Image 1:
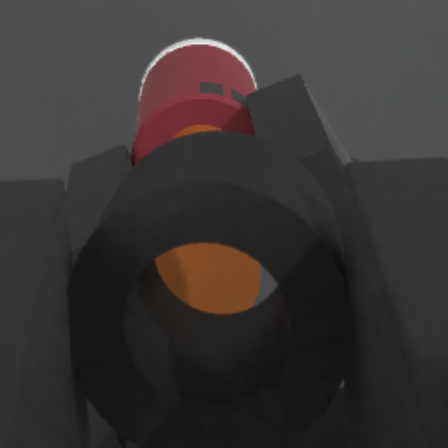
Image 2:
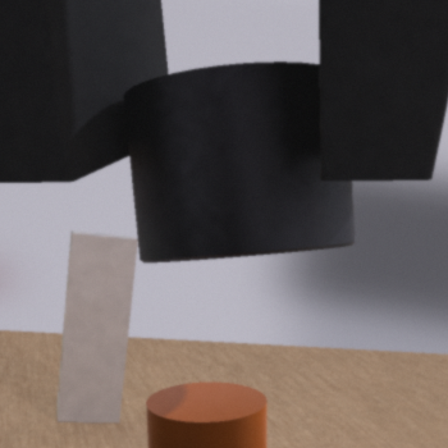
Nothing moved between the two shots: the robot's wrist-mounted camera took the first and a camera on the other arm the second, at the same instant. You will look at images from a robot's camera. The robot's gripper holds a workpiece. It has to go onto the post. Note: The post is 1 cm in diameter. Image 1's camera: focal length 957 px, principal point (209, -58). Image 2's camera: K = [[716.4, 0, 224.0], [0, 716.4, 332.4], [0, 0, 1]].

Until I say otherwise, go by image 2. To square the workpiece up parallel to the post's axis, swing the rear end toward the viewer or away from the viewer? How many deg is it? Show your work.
If it were straight, the workpiece would be seen about 82° from end-on
It's seen about 89° from end-on
Its rear end leans 89 - 82 = 7° away from the viewer, so its leading end points toward the viewer
So: 7° toward
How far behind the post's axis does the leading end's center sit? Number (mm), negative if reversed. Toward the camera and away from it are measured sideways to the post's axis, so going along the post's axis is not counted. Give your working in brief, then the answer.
Image 2: leading end at (247, 253), post at (206, 400)
Image 1: leading end at (220, 247), post at (206, 279)
Let g be the gap along the axis, d the offset away from image 2's camera, and s the offset to the right in image 2
s ≈ 3.7 mm
In image 2 it looks 13.0 mm out along the axis: 0.94 g + 0.33 d - 0.01 s = 13.0
In image 1 it looks -2.4 mm out along the axis: 0.45 g - 0.85 d - 0.27 s = -2.4
Solving: g = 11.2 mm, d = 7.6 mm
So: +7.6
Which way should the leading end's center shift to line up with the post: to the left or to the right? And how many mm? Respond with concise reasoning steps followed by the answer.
Leading end at (247, 253), post at (206, 400)
Gap along the axis ≈ 11.2 mm
Pushed straight on, it lands at (248, 373)
Its miss has a component of 42.0 px to the right
Scale that way ≈ 11.35 px/mm
Offset = 42.0 / 11.35 = 3.7 mm
So: 3.7 mm left
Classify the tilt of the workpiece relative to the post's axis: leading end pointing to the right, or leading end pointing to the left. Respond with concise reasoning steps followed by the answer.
Leading end at (247, 253)
10 mm back along its center line: (238, 139)
If it were straight, that would be at (246, 137)
The difference has a component of 7.8 px to the left
At about 11.51 px/mm, that's 7.8 / 11.51 = 0.7 mm
Its rear end leans asin(0.7 / 10) = 4° that way, so its leading end points to the right
So: right
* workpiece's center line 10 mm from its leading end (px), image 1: (211, 298)
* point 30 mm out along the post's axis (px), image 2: (197, 10)
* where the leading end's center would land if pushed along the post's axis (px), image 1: (216, 193)
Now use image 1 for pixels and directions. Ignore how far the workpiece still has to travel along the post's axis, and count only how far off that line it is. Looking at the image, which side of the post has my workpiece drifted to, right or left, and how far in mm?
Right, 1.4 mm
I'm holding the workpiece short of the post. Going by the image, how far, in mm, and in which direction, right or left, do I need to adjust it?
1.4 mm, left
